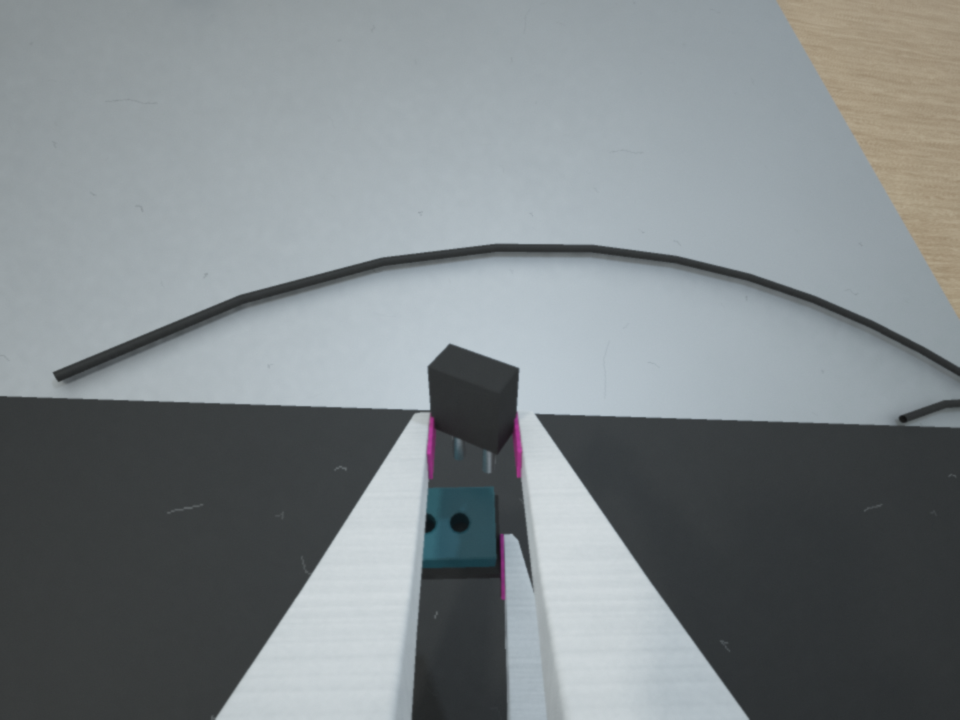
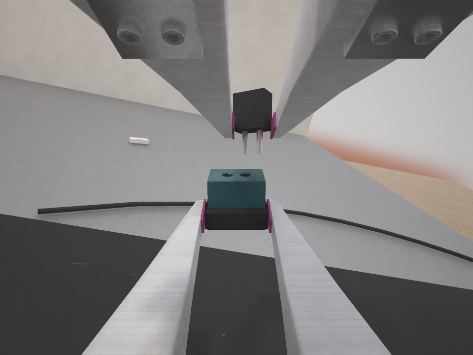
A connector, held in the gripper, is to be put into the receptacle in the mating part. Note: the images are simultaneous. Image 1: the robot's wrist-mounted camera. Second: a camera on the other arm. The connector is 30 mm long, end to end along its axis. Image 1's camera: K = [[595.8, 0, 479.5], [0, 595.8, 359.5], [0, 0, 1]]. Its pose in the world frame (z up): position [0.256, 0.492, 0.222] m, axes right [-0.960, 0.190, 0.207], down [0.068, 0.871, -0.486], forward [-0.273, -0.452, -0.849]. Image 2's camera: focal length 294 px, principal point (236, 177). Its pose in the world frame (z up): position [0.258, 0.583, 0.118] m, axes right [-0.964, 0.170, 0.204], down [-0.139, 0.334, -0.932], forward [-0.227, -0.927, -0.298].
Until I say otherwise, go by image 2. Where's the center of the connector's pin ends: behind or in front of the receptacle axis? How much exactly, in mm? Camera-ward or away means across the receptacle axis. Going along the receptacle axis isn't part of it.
Behind, 13.1 mm
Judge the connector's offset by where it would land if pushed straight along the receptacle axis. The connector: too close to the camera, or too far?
Too far
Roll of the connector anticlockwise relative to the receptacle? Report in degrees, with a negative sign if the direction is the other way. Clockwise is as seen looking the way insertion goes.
-30.3
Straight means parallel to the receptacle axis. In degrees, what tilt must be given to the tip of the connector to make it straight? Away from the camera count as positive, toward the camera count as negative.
+22.6°
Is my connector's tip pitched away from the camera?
No.
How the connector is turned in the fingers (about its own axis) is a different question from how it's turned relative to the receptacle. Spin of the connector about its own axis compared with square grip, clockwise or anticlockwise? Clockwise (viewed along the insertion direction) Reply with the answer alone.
Clockwise
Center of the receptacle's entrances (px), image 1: (442, 522)
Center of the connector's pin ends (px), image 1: (473, 461)
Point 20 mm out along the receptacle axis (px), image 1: (437, 501)
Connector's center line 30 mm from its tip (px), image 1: (473, 367)
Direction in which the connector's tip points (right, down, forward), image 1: [0.00, 0.77, 0.64]
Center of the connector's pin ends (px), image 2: (252, 154)
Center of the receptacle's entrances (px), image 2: (236, 174)
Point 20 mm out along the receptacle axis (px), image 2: (236, 130)
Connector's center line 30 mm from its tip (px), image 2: (252, 93)
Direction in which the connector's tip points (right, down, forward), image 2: [-0.01, 1.00, -0.05]
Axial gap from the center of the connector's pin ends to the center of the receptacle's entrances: 6.1 mm
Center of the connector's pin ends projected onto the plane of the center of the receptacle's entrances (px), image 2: (251, 166)
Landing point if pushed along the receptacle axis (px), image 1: (473, 469)
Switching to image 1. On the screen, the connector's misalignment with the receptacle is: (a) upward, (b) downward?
(a) upward
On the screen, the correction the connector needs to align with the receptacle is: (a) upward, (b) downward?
(b) downward
